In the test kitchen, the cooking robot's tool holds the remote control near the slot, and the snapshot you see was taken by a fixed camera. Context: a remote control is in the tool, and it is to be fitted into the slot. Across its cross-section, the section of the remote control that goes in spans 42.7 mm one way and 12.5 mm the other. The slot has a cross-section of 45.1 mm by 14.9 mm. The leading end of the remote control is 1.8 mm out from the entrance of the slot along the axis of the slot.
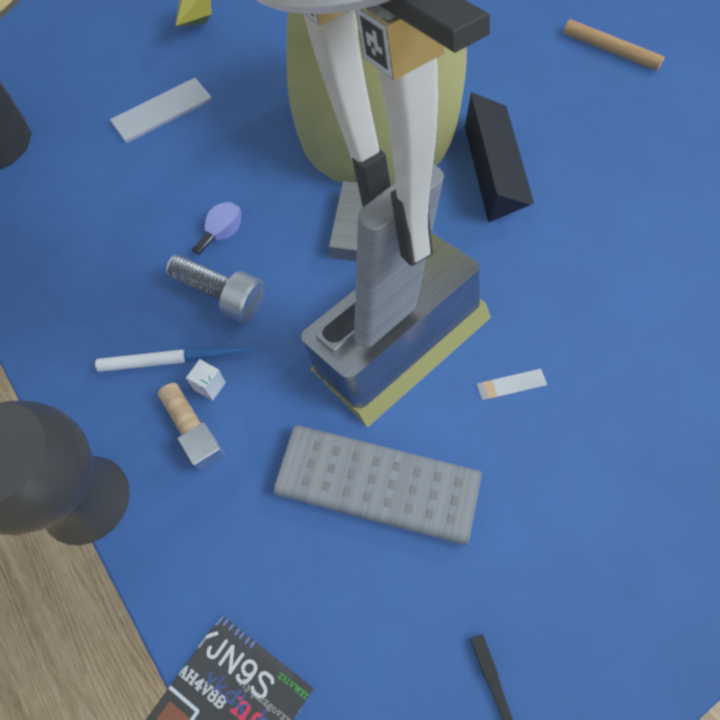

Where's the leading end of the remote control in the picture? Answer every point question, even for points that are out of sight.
x=385, y=321

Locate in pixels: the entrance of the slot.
x=354, y=315

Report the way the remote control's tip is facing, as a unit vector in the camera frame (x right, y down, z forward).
[-0.02, 0.40, 0.92]

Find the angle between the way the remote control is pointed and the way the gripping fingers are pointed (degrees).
15

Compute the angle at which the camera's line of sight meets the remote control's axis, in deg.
27

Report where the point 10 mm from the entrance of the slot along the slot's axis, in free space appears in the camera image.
x=351, y=305

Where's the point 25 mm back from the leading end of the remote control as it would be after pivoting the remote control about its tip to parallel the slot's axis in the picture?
x=378, y=293

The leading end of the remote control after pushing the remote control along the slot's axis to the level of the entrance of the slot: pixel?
x=385, y=323

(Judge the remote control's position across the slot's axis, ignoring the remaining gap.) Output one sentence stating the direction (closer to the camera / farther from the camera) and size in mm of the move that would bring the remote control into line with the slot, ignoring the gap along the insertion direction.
Move it 10.9 mm farther from the camera.

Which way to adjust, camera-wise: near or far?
Far.

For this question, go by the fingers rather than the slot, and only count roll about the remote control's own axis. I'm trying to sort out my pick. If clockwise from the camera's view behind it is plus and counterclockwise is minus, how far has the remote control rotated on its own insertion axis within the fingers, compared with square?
-11°

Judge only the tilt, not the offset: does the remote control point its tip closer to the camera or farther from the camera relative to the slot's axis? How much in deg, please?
12° farther

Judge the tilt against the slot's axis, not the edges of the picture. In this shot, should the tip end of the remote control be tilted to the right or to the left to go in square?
It should be tilted to the right.

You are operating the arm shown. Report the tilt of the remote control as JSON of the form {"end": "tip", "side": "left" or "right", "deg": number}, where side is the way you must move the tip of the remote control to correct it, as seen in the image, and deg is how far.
{"end": "tip", "side": "right", "deg": 9}
